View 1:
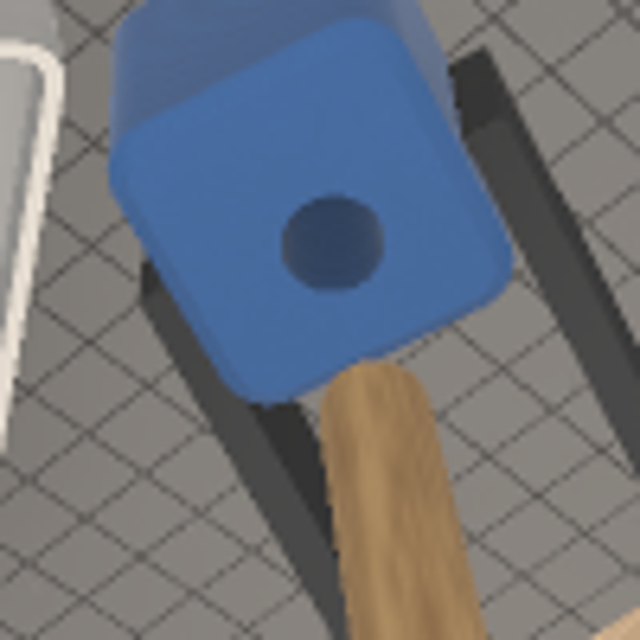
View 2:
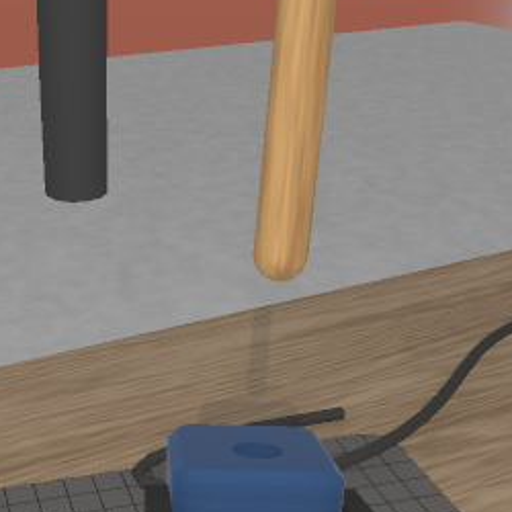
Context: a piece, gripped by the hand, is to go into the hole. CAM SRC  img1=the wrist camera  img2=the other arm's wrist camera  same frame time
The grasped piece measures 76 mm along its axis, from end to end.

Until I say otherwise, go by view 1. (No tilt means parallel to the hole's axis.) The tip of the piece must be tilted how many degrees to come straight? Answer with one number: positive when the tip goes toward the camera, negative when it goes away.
+4°
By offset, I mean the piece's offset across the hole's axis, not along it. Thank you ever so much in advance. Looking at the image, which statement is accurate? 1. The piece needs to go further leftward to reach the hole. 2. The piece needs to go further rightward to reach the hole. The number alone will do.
1
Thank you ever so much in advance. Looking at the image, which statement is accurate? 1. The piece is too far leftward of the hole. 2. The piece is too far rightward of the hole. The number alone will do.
2
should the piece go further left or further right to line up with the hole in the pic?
further left
